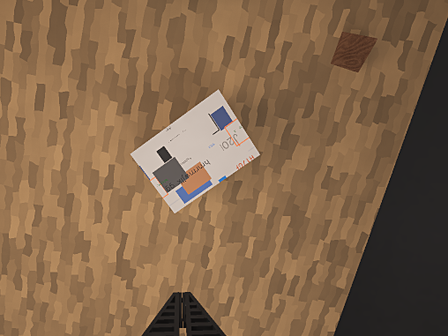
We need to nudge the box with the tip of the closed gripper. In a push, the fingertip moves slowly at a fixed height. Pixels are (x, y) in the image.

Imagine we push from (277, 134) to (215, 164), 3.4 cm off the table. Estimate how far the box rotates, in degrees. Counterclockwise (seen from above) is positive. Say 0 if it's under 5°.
-27
